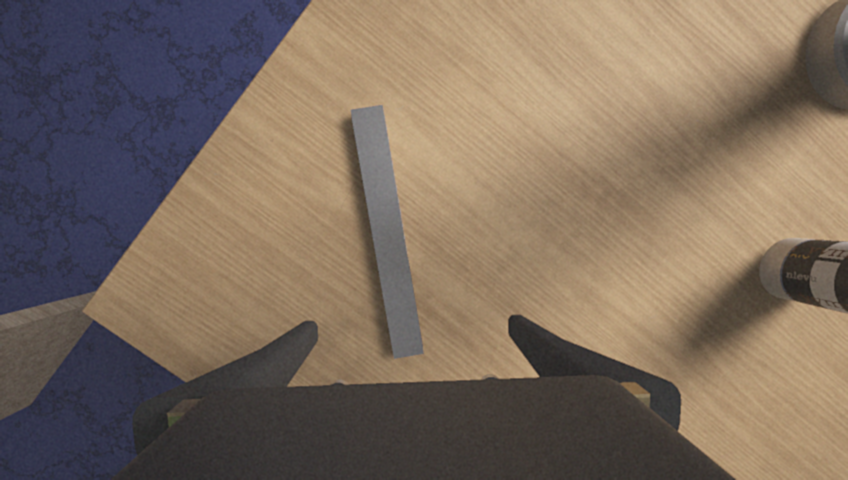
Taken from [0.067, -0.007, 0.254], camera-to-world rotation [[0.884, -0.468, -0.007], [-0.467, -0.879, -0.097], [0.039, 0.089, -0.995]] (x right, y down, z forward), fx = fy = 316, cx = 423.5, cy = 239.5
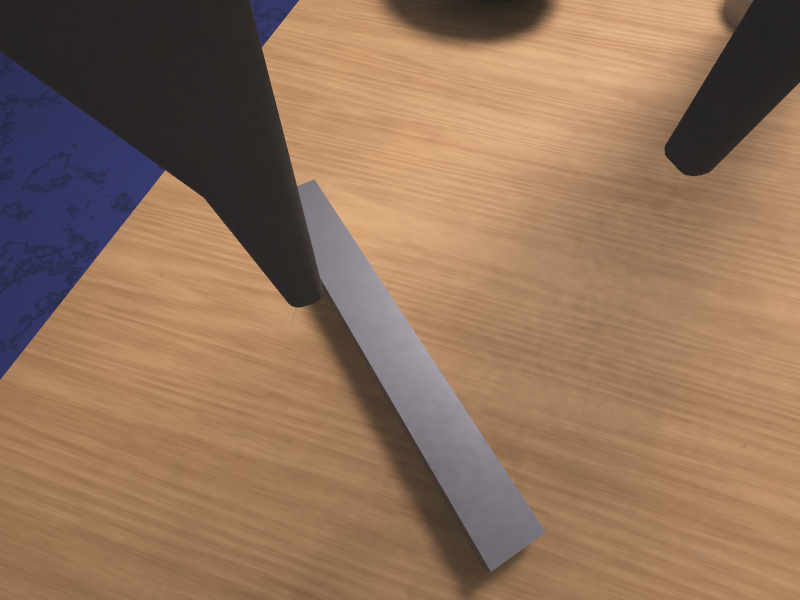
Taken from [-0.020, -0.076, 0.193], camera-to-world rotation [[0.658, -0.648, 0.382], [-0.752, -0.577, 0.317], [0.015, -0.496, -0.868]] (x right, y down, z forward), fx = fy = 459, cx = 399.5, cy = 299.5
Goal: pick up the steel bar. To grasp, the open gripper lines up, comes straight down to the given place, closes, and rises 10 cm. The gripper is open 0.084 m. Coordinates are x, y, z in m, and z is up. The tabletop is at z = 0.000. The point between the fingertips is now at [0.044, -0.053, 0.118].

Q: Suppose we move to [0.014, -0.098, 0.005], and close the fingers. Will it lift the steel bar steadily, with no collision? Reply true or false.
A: false
